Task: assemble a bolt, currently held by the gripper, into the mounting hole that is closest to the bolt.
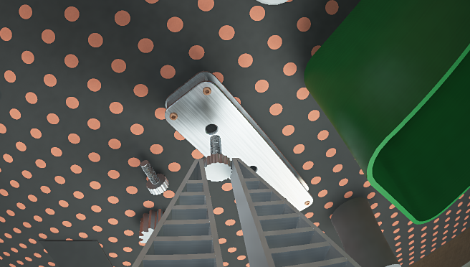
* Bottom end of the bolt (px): [215, 138]
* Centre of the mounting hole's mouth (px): [211, 129]
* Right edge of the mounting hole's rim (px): [217, 128]
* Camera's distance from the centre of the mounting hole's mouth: 17.2 cm
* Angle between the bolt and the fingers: 14°
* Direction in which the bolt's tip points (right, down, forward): [0.05, -0.67, 0.74]
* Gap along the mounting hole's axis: 10 mm
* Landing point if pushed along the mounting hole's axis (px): [213, 127]

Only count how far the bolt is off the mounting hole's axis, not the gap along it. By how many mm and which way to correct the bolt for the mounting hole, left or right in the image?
1 mm left

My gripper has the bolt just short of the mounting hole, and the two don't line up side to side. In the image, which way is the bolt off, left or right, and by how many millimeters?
Right, 1 mm

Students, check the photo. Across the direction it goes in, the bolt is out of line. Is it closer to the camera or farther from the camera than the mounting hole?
Closer

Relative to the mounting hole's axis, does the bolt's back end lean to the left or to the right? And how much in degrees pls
4° left

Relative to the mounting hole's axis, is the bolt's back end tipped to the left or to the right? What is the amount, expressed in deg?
4° left

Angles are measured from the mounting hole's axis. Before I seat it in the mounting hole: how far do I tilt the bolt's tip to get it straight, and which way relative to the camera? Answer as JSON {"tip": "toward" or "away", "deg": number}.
{"tip": "away", "deg": 7}
